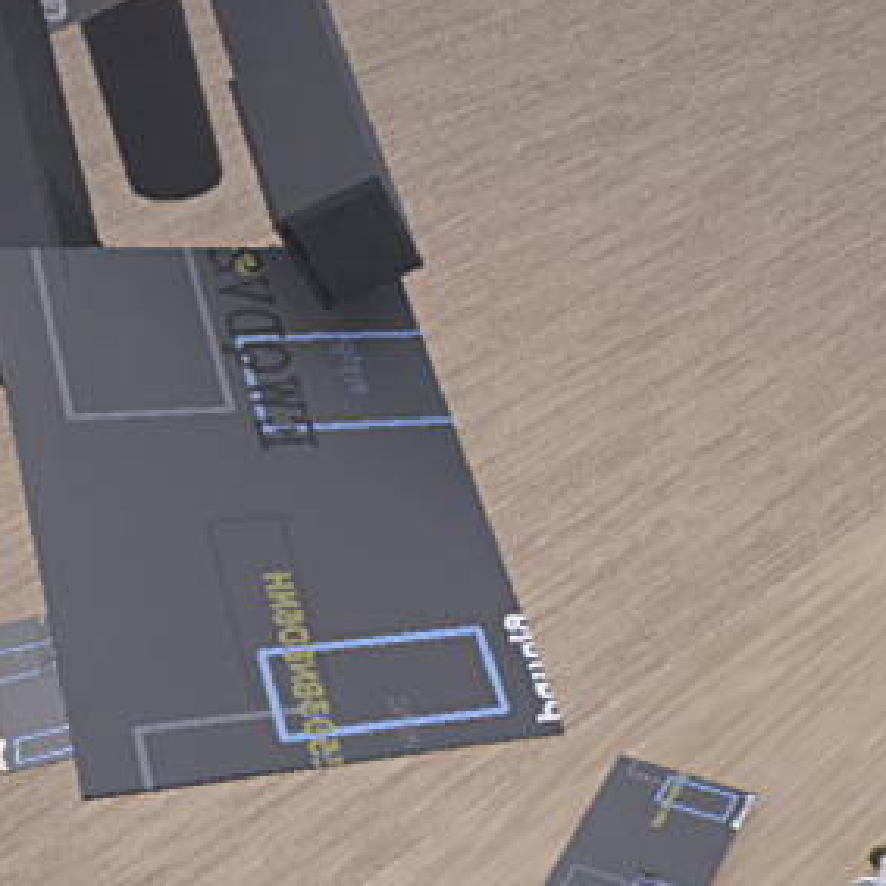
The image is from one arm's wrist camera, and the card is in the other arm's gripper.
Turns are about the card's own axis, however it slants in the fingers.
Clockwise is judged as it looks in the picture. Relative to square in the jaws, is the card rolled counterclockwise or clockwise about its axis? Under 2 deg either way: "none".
Clockwise

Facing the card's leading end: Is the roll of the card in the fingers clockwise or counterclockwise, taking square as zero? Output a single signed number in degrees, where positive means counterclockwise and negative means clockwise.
-28
